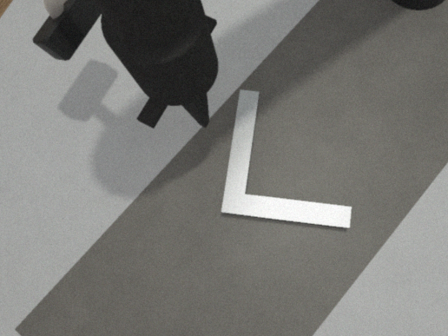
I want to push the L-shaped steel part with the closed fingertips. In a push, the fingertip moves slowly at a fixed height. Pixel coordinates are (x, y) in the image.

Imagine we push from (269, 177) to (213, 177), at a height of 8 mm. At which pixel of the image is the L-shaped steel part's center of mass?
(265, 178)

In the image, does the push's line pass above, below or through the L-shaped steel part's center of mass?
Through it

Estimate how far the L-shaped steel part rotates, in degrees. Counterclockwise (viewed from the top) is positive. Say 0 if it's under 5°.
0
